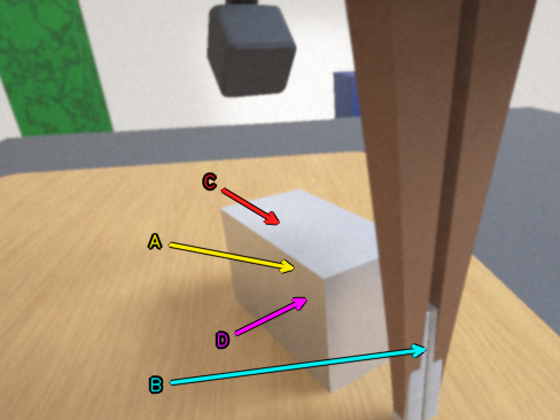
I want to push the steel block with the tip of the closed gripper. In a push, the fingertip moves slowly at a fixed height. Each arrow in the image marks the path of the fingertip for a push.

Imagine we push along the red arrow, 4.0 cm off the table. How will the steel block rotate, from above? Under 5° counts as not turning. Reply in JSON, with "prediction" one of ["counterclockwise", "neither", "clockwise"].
{"prediction": "neither"}
